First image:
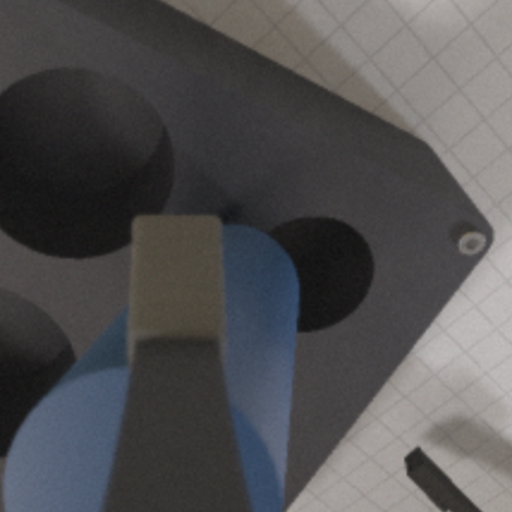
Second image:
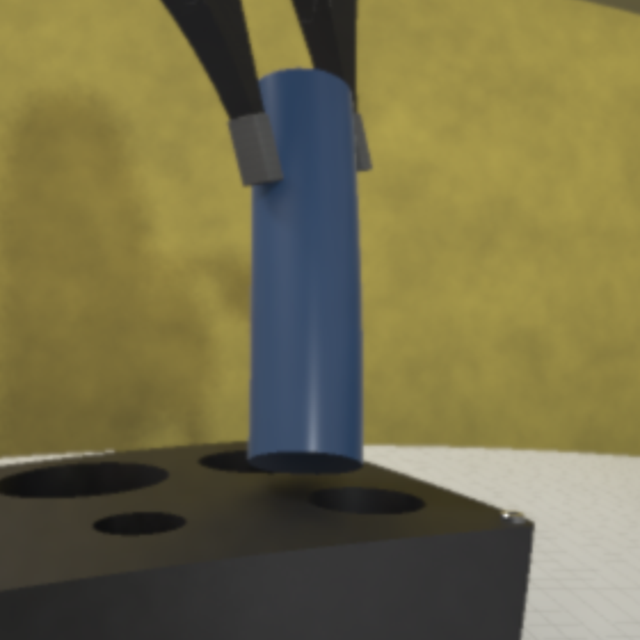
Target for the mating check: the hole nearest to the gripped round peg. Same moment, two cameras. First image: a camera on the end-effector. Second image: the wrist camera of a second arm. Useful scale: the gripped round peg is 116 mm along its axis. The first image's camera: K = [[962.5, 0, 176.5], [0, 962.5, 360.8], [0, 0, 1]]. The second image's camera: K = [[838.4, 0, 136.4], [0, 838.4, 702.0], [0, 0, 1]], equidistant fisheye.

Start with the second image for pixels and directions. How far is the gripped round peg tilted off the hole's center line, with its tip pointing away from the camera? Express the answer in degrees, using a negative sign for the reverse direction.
-22
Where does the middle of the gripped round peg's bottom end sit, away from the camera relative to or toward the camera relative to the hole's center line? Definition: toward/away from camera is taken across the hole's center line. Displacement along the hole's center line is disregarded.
Away
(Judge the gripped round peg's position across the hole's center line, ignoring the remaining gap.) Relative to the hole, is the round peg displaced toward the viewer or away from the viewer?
Away from the viewer
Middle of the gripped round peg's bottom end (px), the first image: [230, 292]
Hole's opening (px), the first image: [308, 276]
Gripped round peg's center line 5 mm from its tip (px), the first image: [228, 296]
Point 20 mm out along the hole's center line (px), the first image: [325, 322]
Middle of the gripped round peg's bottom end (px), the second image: [305, 463]
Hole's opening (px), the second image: [365, 500]
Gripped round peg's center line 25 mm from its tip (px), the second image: [306, 372]
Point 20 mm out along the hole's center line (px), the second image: [367, 420]
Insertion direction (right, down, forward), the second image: [0.05, 0.89, 0.45]
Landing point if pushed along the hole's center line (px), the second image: [305, 489]
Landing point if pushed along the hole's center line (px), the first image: [227, 277]
